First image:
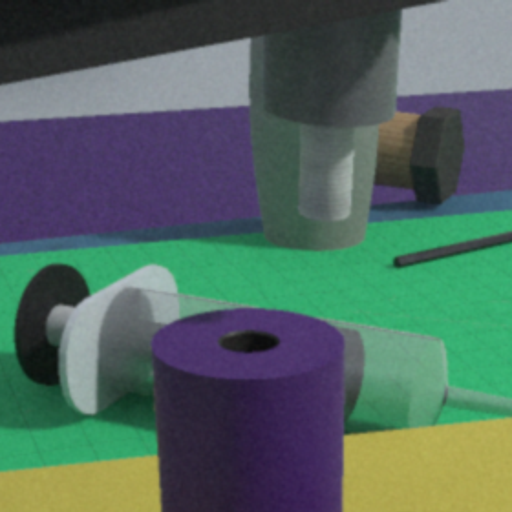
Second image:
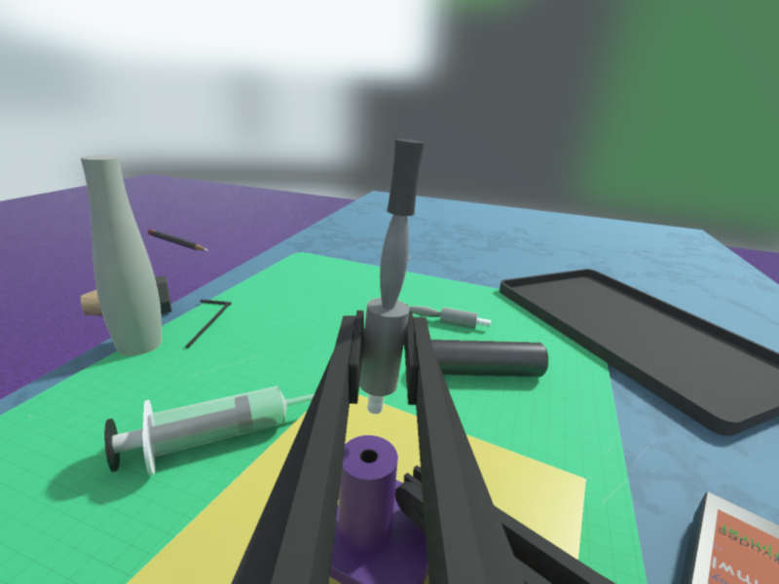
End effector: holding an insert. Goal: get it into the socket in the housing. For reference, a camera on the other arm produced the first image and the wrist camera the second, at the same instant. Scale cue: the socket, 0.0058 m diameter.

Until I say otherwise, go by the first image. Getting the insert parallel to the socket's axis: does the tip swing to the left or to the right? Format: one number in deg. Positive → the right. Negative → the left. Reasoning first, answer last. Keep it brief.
Tip at [324, 212]
10 mm back along its center line: [328, 114]
If it were straight, that would be at [324, 112]
The difference has a component of 3.8 px to the right
At about 10.35 px/mm, that's 3.8 / 10.35 = 0.4 mm
Its rear end leans asin(0.4 / 10) = 2° that way, so its tip points to the left
So: 2
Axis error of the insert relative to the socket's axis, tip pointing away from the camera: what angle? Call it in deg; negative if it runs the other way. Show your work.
If it were straight, the insert would be seen about 74° from end-on
It's seen about 71° from end-on
Its rear end leans 74 - 71 = 3° nearer to the camera, so its tip points further from the camera
So: 3
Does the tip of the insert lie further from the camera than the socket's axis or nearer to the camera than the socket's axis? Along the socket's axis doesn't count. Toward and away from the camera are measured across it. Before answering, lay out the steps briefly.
The first image: tip at [324, 212], socket at [249, 341]
The second image: tip at [374, 409], socket at [368, 455]
Let g be the gap along the axis, d the offset away from the first image's camera, and s the offset to the right in the first image
s ≈ 7.6 mm
In the first image it looks 12.8 mm out along the axis: 0.93 g + 0.37 d - 0.01 s = 12.8
In the second image it looks 1.1 mm across the axis (right is positive): -0.77 d + 0.64 s = 1.1
Solving: g = 11.9 mm, d = 4.9 mm
So: Further
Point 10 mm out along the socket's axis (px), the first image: [246, 245]
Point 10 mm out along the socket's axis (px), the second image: [370, 432]
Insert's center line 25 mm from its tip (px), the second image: [382, 346]
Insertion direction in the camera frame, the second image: [-0.06, 0.91, 0.41]
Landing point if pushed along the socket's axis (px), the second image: [373, 436]
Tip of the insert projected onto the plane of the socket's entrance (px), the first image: [323, 324]
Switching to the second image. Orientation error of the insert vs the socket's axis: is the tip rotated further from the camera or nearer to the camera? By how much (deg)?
0°
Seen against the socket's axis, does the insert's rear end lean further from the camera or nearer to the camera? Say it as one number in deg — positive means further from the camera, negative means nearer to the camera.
0
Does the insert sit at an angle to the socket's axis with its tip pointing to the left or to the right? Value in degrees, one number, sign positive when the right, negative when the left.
-3
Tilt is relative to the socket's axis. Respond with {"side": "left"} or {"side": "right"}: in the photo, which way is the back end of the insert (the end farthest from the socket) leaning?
{"side": "right"}
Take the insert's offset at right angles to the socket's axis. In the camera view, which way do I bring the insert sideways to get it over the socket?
To the left
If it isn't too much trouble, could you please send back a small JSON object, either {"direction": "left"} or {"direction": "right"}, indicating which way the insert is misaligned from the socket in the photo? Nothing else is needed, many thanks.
{"direction": "right"}
